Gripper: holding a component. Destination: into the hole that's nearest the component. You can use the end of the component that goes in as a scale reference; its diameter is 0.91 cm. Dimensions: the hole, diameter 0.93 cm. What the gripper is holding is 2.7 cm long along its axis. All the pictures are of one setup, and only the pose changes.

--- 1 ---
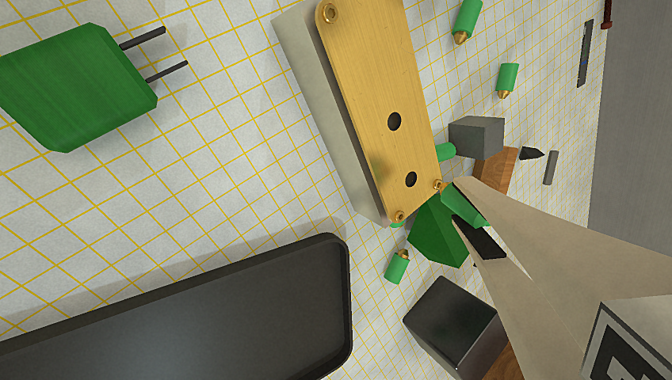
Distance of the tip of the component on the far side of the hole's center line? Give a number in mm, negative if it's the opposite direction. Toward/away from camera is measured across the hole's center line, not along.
2.0
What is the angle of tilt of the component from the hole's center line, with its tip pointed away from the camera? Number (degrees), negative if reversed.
0
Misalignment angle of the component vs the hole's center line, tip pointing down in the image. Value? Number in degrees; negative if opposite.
-16
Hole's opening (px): (411, 179)

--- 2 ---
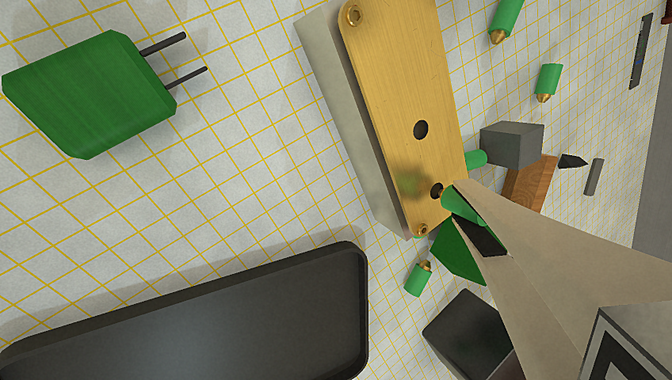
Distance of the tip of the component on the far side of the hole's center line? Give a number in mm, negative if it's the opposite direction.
0.0
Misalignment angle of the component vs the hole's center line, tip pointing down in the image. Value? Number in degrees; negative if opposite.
-1
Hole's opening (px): (436, 191)
